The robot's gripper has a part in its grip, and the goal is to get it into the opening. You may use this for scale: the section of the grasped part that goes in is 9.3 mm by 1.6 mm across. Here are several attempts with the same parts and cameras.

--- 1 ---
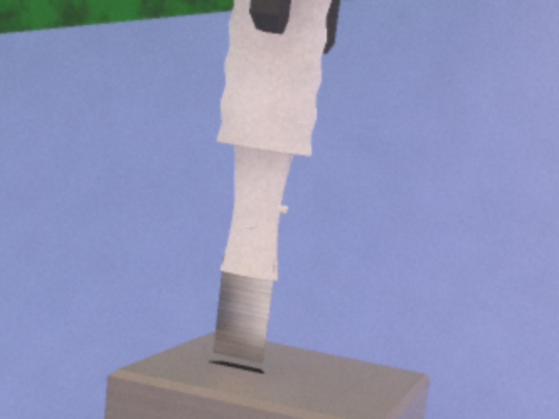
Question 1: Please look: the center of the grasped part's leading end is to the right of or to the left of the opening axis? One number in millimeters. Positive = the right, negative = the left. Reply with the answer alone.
0
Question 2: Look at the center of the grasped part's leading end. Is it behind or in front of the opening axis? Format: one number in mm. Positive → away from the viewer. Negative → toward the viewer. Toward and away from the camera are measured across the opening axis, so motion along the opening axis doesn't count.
0
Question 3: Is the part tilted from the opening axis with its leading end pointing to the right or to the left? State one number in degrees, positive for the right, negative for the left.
0
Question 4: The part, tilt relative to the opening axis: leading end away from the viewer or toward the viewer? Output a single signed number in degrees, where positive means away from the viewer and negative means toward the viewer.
0

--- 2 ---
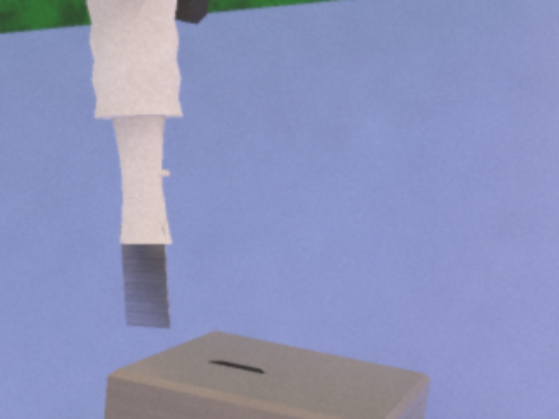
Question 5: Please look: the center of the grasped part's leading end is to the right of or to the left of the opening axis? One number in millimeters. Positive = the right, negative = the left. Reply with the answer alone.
-15
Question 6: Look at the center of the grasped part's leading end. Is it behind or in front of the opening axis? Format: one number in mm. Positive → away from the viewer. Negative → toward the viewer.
7
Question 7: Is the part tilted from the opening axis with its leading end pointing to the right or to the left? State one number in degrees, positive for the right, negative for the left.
8
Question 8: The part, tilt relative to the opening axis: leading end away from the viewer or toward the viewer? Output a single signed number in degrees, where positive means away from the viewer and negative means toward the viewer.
-4

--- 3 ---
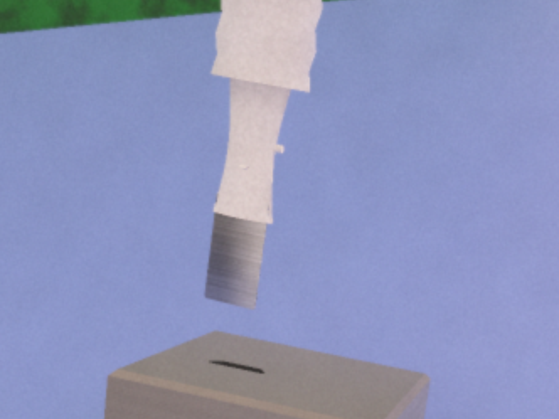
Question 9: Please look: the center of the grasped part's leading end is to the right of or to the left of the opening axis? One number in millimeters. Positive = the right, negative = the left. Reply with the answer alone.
-2
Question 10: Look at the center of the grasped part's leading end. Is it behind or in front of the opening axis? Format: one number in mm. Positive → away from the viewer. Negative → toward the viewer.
-3
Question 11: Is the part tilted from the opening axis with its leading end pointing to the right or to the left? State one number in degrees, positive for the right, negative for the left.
-1
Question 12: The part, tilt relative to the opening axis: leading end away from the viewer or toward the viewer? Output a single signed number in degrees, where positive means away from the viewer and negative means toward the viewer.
3

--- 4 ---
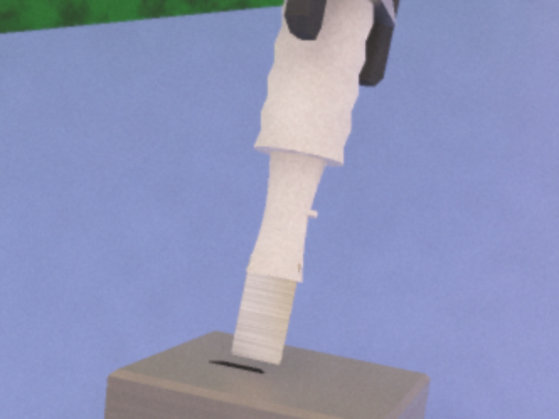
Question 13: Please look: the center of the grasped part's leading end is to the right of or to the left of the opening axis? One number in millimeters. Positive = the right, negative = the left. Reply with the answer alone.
3
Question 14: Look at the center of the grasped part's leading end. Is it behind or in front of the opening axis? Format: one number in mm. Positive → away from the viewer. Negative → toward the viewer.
-1
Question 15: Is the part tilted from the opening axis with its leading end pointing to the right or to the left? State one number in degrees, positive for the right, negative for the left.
-5
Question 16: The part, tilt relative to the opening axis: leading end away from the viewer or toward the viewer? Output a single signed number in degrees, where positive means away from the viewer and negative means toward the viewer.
-11

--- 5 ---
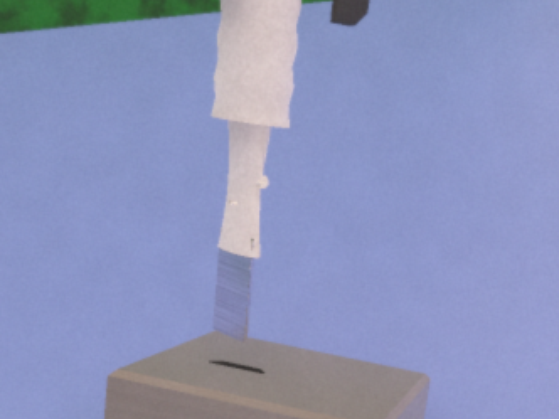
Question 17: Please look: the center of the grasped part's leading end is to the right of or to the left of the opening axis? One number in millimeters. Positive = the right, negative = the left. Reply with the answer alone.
-2
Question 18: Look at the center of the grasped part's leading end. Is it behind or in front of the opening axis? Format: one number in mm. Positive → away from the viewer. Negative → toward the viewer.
-1
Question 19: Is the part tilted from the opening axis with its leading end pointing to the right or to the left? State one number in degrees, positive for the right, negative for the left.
2
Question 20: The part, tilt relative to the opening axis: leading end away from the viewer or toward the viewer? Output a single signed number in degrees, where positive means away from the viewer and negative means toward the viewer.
2

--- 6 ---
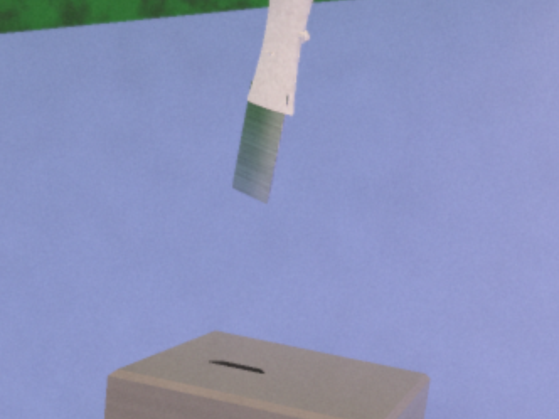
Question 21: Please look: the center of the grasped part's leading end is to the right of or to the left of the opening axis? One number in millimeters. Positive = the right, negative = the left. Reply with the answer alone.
-1
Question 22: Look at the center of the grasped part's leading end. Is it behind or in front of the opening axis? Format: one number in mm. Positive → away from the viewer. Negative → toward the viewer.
-1
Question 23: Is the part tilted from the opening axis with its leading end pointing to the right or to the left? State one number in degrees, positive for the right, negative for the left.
-4
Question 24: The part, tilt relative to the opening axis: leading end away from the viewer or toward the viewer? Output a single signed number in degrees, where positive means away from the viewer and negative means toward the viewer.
7
